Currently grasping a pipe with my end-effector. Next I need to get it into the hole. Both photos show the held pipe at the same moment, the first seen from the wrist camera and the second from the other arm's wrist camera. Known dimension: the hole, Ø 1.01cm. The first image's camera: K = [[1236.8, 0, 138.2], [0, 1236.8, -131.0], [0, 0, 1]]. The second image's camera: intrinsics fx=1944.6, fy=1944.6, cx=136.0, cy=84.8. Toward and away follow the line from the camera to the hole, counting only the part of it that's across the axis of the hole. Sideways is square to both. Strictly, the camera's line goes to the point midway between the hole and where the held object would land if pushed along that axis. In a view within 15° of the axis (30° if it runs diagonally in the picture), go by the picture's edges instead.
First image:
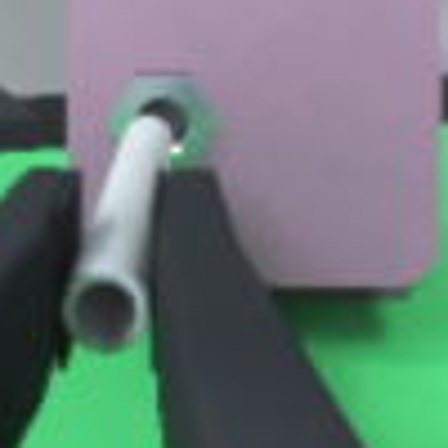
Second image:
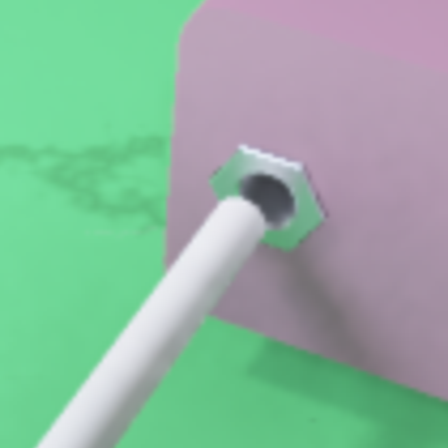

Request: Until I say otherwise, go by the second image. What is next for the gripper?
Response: Shift the pipe 1 mm right and 3 mm toward the camera. Then slide it straight in.
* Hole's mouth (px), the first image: x=162, y=124
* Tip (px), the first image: x=148, y=141
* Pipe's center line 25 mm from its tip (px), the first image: x=142, y=166
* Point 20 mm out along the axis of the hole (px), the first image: x=158, y=145
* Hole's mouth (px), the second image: x=265, y=201
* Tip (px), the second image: x=240, y=220
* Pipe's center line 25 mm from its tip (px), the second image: x=178, y=306
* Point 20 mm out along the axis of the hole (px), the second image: x=217, y=270
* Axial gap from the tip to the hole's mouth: 4 mm
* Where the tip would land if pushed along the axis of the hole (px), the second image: x=250, y=207
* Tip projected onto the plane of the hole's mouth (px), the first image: x=149, y=136
